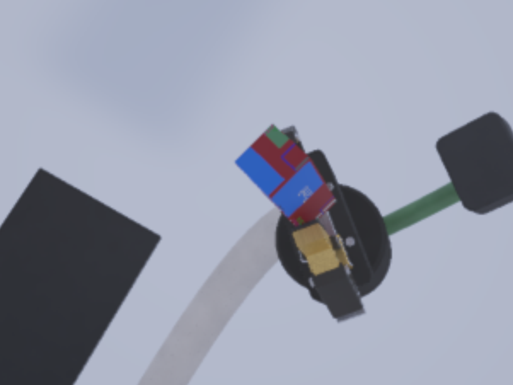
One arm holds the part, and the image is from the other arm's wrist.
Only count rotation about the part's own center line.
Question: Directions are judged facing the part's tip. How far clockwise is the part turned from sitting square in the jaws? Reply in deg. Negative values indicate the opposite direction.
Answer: -25
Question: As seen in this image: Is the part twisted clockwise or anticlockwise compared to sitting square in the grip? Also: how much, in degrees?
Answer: 25° anticlockwise
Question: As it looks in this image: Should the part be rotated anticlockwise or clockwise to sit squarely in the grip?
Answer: Clockwise
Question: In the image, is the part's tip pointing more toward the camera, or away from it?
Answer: Toward
